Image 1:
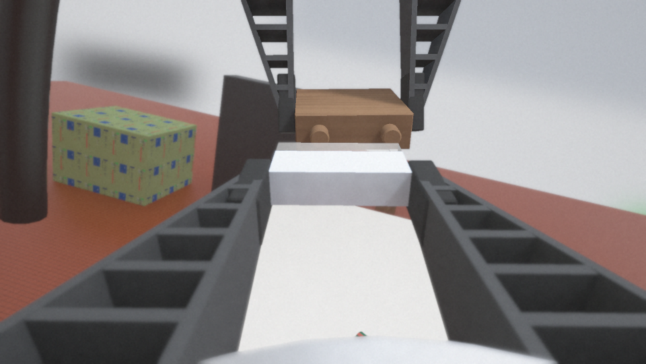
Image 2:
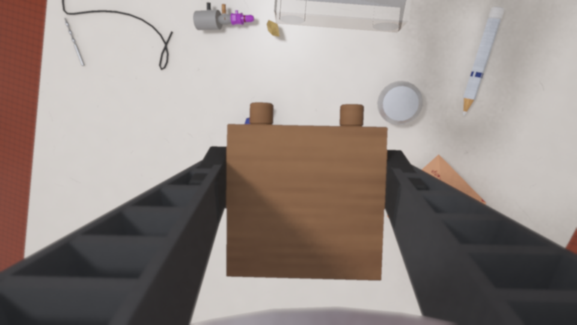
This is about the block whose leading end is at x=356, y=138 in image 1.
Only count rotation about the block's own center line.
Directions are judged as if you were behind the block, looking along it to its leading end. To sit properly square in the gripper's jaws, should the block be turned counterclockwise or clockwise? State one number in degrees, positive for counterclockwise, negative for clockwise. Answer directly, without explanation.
0
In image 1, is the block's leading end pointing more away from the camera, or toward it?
toward
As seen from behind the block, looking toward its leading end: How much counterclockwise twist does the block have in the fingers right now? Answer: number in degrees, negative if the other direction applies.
0
